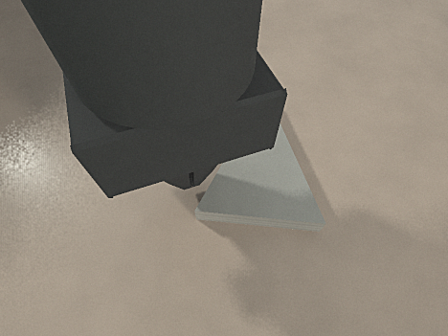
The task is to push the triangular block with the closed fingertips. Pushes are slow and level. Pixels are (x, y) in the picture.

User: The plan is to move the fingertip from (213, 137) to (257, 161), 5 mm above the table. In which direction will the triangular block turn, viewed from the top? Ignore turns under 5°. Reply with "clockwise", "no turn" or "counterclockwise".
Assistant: clockwise
